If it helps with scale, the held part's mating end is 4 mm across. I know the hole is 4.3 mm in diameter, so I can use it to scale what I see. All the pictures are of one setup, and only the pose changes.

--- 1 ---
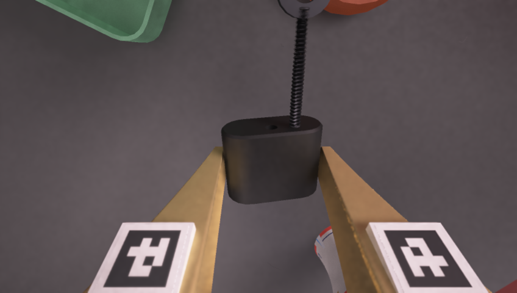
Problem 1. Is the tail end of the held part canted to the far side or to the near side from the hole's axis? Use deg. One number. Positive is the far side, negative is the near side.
-1
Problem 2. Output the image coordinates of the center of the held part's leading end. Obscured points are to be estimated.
(294,126)
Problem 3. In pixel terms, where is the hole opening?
(271,127)
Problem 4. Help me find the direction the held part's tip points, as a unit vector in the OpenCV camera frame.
[0.01, 0.88, 0.47]

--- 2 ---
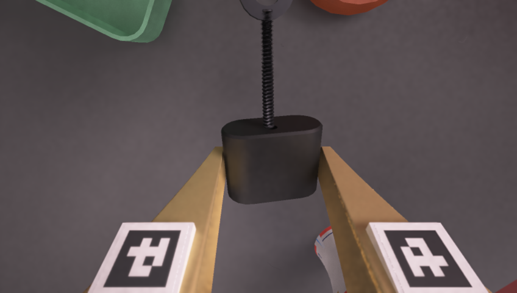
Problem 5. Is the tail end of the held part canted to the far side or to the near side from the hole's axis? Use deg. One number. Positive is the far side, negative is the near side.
1
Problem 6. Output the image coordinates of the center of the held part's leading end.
(268,126)
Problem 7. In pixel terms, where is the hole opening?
(271,127)
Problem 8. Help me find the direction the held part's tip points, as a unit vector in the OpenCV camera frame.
[0.04, 0.90, 0.43]

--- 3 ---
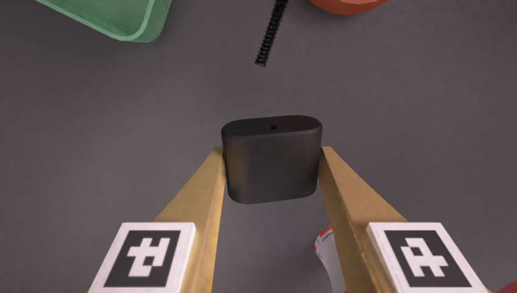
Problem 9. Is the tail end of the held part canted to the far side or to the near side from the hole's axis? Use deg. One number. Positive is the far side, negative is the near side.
-1
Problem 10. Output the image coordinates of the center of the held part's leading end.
(259,65)
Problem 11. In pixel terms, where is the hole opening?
(271,127)
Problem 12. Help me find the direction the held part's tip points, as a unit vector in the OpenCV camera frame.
[-0.34, 0.83, 0.45]

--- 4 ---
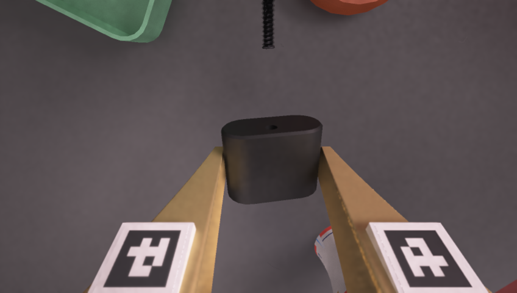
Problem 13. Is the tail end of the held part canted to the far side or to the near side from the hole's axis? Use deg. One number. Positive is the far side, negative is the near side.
-2
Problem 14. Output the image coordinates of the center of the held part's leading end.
(268,48)
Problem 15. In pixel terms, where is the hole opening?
(271,127)
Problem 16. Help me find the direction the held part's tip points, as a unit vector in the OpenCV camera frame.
[0.03, 0.88, 0.47]

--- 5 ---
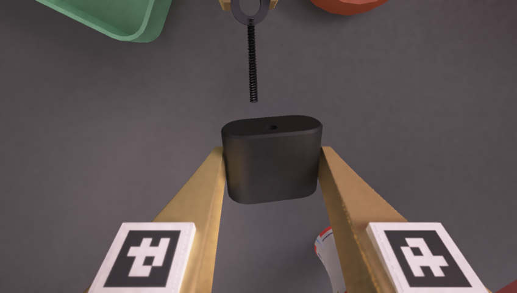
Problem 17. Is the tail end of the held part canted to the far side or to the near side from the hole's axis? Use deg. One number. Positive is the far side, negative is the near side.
0
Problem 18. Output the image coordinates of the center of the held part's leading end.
(253,101)
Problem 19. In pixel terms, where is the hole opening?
(271,127)
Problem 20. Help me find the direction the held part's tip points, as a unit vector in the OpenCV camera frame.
[0.04, 0.89, 0.44]

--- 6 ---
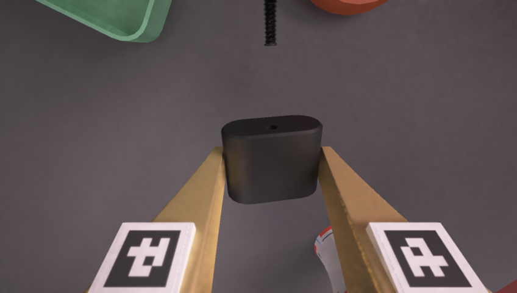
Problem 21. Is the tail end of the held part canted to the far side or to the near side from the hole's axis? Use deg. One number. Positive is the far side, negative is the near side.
0
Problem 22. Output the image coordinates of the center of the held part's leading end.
(270,45)
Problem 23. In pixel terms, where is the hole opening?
(271,127)
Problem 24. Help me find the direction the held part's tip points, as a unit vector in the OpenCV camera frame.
[0.04, 0.89, 0.44]

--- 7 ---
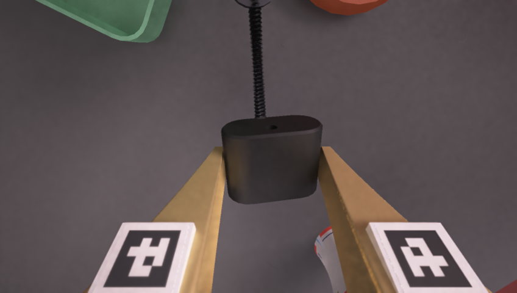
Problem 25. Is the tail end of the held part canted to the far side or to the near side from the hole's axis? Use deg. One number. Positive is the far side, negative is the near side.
6
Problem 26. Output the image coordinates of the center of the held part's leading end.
(260,118)
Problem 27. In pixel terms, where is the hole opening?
(271,127)
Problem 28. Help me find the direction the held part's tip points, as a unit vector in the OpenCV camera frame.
[0.06, 0.94, 0.34]

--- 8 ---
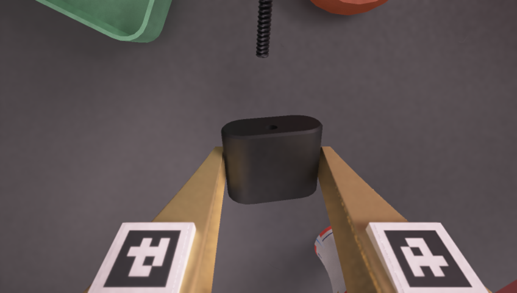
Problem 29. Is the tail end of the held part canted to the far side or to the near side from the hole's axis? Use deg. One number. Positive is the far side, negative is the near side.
-14
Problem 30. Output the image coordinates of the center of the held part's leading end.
(262,55)
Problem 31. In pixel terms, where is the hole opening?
(271,127)
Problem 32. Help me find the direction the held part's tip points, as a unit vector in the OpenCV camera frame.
[-0.05, 0.76, 0.65]
